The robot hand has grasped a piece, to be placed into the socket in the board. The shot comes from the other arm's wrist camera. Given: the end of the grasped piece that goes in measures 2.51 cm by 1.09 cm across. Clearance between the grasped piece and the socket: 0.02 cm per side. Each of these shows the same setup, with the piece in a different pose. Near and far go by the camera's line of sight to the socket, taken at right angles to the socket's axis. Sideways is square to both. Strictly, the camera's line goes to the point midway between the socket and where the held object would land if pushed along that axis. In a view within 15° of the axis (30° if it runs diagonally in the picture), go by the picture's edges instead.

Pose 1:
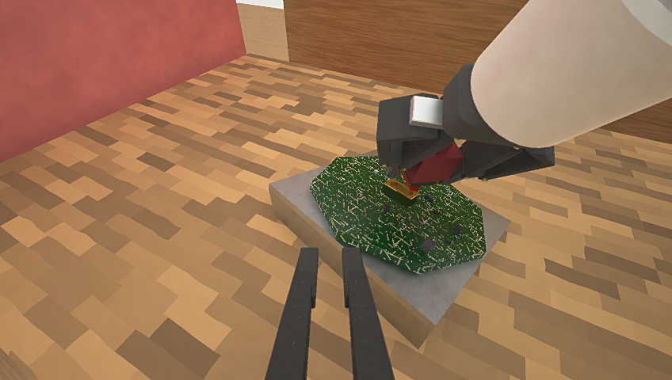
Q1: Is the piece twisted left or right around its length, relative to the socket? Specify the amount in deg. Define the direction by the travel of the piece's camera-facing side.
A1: 32° left
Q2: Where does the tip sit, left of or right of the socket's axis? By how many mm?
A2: 5.9 mm right
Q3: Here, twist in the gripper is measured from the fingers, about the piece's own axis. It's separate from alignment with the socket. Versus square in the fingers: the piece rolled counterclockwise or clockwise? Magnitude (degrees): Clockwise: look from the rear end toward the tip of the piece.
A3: 14° counterclockwise
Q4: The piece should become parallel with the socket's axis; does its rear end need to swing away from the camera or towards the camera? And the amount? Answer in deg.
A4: 20° away
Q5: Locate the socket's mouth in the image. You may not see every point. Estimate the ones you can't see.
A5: [401, 188]
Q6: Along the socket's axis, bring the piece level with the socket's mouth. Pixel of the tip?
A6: [406, 191]
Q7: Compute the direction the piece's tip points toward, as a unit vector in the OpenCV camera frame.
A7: [-0.11, 0.59, 0.80]

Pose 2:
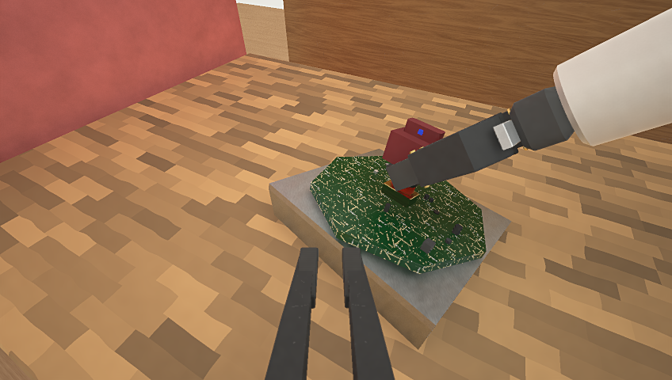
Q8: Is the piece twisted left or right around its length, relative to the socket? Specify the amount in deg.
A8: 0°
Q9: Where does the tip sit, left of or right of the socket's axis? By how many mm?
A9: 0.0 mm
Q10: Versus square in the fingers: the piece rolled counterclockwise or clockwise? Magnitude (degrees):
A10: 0°
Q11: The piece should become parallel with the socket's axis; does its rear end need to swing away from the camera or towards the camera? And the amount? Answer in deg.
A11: 0°
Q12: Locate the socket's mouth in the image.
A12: [401, 188]
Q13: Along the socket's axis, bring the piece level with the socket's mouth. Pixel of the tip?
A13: [401, 188]
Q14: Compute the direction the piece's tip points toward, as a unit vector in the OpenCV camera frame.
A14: [-0.19, 0.82, 0.55]

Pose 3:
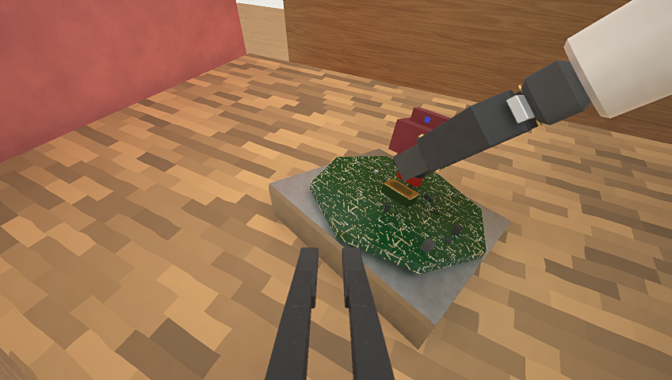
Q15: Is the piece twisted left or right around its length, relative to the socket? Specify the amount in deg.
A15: 0°
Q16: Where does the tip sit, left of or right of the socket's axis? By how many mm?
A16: 3.6 mm right
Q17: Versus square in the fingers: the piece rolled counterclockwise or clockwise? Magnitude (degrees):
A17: 0°
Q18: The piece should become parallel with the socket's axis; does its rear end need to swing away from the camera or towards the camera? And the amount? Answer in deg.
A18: 3° towards
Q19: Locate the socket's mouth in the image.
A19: [401, 188]
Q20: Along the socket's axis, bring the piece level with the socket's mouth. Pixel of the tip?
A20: [404, 189]
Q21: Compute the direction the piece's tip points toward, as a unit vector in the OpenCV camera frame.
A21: [-0.18, 0.85, 0.49]

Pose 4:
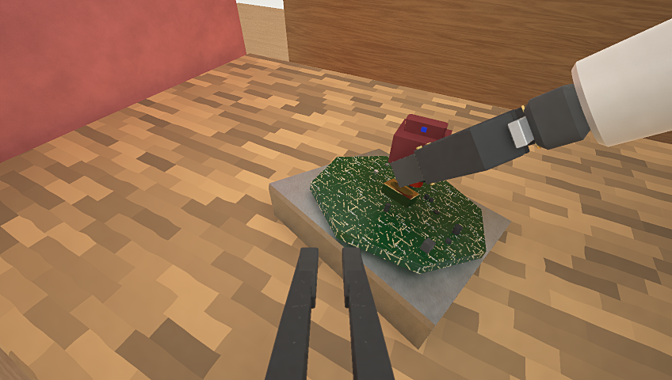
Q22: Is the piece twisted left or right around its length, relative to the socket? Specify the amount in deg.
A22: 19° right
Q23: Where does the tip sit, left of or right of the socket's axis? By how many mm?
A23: 5.3 mm right
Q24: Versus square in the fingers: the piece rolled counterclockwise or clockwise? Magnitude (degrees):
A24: 19° counterclockwise
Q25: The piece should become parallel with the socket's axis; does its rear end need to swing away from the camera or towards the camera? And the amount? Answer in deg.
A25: 10° away
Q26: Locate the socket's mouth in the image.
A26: [401, 188]
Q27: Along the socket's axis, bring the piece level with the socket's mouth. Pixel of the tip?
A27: [407, 188]
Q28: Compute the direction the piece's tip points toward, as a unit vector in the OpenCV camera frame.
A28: [-0.04, 0.75, 0.66]

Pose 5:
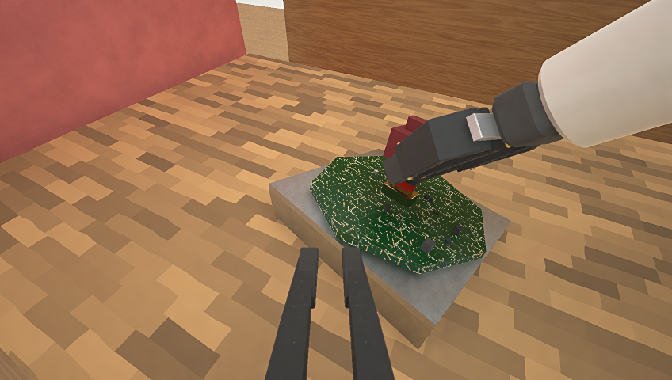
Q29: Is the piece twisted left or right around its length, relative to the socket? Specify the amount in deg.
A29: 0°
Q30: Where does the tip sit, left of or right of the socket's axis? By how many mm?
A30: 0.0 mm
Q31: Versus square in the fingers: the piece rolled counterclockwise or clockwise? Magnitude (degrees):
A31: 16° counterclockwise
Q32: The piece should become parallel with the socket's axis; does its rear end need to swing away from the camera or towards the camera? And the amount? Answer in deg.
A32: 0°
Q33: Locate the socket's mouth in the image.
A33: [401, 188]
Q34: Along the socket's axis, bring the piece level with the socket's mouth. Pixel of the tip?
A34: [401, 188]
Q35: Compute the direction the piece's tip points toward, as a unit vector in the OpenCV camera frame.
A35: [-0.19, 0.82, 0.55]

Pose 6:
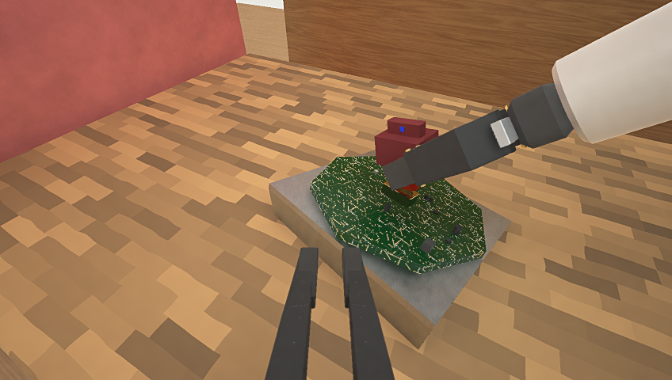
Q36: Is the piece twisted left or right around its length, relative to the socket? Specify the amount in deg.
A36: 0°
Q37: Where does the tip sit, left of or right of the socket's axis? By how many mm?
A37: 4.0 mm right
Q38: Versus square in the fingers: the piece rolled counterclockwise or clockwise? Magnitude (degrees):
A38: 2° clockwise
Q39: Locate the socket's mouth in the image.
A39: [401, 188]
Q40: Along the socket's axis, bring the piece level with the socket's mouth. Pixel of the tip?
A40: [405, 189]
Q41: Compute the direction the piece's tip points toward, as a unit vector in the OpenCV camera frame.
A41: [0.14, 0.84, 0.52]
